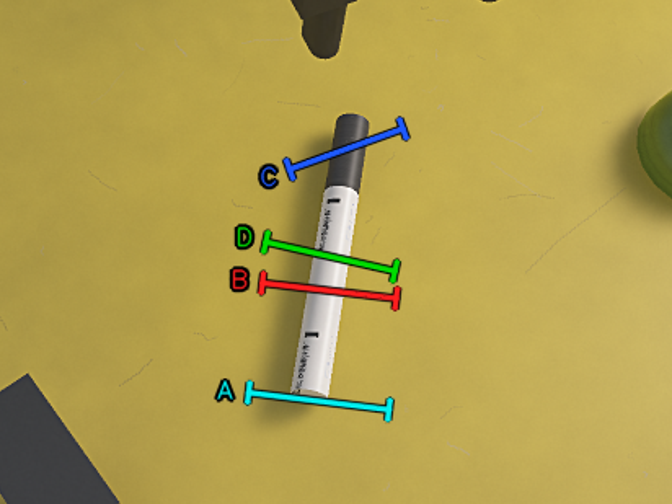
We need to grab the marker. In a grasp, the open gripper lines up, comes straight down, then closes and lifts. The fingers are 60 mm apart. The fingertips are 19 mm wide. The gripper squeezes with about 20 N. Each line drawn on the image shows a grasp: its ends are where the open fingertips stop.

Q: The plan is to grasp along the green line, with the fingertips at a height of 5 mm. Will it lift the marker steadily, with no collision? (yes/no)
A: no
